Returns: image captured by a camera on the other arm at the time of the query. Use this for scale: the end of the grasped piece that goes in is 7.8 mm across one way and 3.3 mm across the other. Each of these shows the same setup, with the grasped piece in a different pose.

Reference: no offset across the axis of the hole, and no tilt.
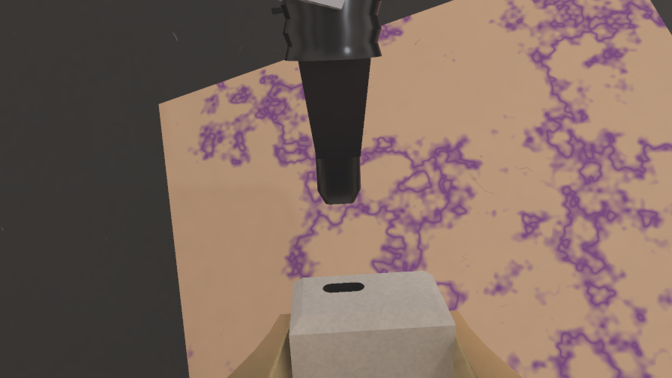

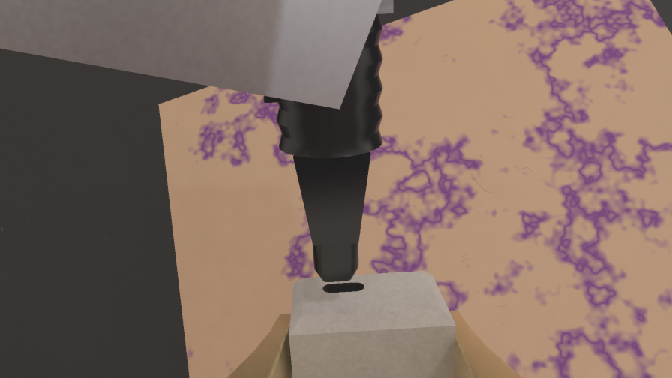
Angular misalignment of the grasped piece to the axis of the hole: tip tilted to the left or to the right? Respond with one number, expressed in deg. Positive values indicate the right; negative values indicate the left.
0
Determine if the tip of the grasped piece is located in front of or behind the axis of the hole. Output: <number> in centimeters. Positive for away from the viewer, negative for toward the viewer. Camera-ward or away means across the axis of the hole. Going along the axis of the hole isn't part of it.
-0.61
